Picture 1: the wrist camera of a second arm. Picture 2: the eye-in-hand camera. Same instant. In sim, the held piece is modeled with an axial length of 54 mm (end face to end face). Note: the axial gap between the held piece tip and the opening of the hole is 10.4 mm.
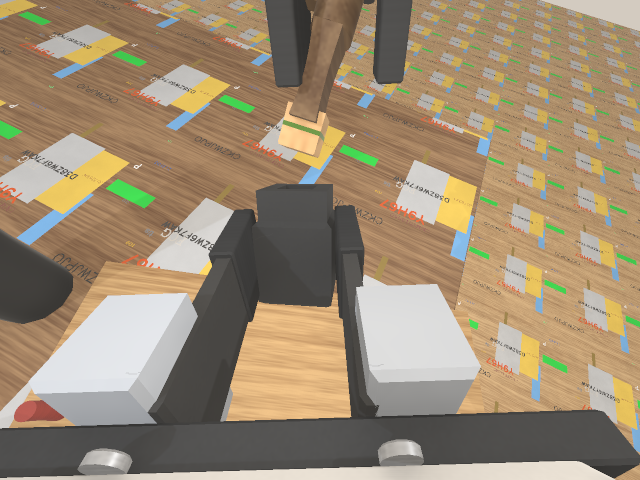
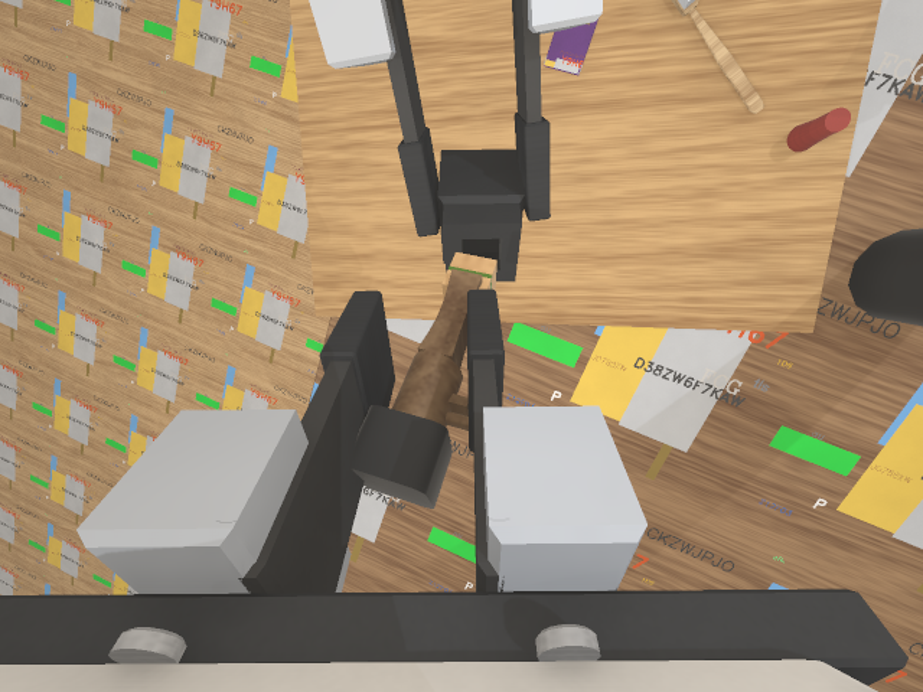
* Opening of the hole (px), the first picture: (298, 187)
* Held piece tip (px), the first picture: (299, 151)
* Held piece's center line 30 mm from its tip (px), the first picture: (331, 33)
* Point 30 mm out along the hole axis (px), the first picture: (294, 76)
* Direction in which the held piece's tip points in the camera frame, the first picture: [-0.30, 0.92, 0.25]
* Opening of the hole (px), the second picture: (481, 255)
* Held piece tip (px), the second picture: (476, 270)
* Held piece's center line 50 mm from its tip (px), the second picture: (400, 466)
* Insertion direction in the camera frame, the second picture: [-0.01, -0.81, 0.59]
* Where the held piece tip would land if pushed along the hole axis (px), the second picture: (476, 243)
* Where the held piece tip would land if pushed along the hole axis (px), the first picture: (300, 188)

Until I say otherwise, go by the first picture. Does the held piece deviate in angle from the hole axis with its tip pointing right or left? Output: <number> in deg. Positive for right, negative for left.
-18

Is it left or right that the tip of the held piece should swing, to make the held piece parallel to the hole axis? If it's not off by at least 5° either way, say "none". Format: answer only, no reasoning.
Right

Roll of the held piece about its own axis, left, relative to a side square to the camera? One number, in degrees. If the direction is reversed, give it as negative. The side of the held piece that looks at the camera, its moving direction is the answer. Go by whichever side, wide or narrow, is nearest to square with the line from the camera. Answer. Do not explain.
12

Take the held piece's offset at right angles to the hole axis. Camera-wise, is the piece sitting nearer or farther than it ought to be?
nearer

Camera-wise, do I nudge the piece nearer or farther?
farther

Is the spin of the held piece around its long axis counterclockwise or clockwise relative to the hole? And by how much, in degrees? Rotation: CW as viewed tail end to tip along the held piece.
0°

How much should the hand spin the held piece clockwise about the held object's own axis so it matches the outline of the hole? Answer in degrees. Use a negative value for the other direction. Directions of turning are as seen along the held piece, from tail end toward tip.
0
